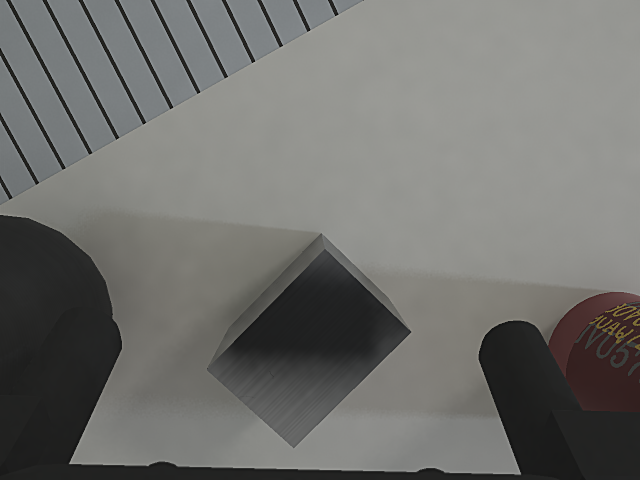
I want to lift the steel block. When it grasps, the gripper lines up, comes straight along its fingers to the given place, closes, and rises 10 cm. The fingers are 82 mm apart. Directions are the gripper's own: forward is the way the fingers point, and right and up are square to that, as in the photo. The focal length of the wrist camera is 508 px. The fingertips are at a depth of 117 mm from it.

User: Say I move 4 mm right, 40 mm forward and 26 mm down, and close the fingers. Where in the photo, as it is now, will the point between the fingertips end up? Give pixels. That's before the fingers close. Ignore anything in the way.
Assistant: (315, 310)

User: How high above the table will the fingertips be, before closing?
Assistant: 22 mm

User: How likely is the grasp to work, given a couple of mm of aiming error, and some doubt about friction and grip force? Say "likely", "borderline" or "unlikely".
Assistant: borderline

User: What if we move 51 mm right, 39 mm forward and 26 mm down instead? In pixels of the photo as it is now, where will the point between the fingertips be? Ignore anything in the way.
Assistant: (458, 317)

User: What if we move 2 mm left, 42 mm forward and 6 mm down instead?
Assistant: (299, 258)
